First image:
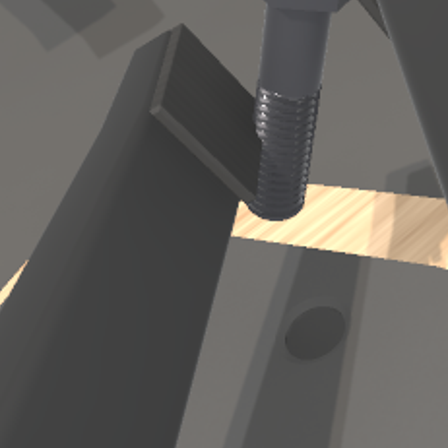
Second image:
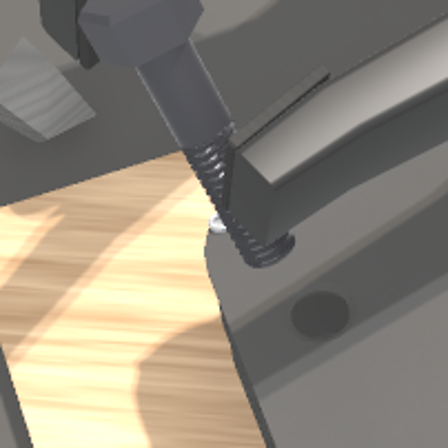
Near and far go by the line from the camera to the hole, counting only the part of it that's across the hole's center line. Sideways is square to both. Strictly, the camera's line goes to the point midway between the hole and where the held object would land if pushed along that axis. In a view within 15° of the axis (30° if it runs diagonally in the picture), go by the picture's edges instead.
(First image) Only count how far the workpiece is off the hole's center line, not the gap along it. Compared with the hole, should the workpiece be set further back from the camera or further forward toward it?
Further forward

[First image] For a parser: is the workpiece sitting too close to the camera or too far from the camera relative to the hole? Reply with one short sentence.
It is too far from the camera.

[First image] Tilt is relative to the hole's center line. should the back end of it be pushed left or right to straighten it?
left

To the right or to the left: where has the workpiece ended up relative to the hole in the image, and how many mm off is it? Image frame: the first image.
To the right, 3.3 mm

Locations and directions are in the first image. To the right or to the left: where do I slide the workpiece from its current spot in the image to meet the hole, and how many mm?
To the left, 3.3 mm
